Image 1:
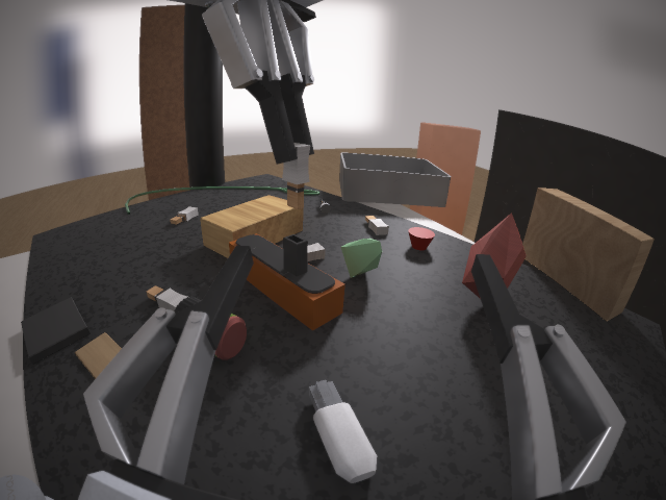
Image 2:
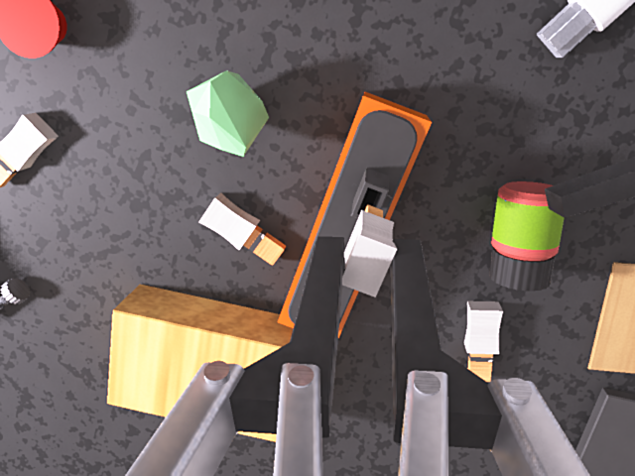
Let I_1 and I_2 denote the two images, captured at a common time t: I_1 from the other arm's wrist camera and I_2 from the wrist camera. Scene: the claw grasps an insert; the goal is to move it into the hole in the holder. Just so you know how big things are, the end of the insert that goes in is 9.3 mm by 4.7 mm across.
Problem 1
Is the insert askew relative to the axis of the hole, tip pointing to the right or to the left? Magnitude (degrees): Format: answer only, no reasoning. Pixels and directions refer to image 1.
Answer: 0 deg
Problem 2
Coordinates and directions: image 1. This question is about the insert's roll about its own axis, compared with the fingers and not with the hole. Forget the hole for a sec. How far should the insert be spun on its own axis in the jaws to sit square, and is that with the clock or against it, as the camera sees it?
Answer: 20 degrees against the clock
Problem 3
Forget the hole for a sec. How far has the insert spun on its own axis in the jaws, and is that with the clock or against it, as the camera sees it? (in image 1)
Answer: 20 degrees with the clock
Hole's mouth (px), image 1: (295, 238)
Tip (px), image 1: (295, 206)
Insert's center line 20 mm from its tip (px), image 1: (295, 173)
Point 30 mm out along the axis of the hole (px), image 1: (295, 191)
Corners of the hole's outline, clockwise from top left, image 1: (286, 237), (293, 235), (303, 240), (297, 242)
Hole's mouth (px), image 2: (369, 203)
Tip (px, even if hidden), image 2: (369, 221)
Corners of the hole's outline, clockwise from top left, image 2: (367, 187), (382, 192), (371, 219), (357, 213)
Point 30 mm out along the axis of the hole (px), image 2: (368, 231)
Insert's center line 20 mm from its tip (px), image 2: (368, 243)
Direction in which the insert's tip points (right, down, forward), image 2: [0.10, -0.33, 0.94]
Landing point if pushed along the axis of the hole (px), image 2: (370, 202)
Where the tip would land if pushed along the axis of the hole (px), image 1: (295, 239)
